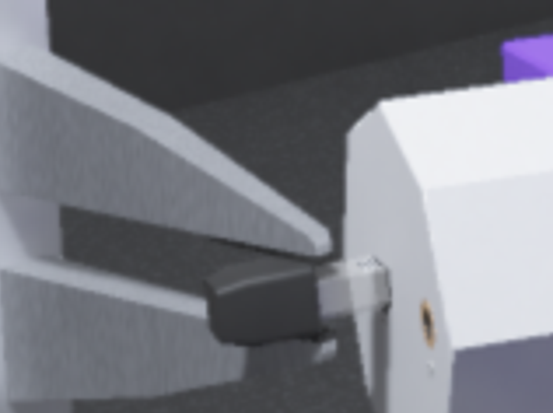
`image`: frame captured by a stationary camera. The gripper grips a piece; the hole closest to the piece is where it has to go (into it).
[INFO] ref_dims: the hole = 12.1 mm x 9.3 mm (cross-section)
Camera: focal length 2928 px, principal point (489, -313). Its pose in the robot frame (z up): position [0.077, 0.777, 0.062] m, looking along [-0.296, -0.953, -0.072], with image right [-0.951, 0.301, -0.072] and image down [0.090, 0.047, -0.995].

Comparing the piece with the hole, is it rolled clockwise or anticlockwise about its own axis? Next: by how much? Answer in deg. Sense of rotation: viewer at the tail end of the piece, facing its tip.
Can't tell exactly from this view: probably between 23° clockwise and 5° anticlockwise. I'd look again from closer, or from another side.

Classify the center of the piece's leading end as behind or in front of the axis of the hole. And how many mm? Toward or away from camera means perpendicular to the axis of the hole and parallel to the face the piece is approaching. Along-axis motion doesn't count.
Hard to tell from this view: probably between 6.0 mm in front and 7.0 mm behind. I'd look again from closer, or from another side.

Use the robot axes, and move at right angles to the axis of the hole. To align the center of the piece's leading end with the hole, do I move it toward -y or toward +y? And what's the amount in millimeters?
0.0 mm

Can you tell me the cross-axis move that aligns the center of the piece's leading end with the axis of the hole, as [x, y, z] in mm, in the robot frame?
[0.0, 0.0, -1.0]

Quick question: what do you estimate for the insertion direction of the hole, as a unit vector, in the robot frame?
[-1.00, 0.00, 0.00]

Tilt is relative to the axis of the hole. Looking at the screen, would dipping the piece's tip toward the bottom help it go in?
Yes

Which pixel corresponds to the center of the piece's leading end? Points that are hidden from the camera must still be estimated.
(380, 278)

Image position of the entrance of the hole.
(382, 282)

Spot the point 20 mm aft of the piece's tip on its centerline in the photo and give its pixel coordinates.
(286, 296)

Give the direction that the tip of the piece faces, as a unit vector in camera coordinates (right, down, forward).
[0.94, -0.12, 0.32]

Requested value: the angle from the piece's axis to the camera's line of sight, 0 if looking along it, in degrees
75

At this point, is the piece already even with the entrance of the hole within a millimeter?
yes

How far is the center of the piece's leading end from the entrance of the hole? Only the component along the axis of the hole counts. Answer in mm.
0.4 mm

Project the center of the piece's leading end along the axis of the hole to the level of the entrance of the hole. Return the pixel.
(382, 278)
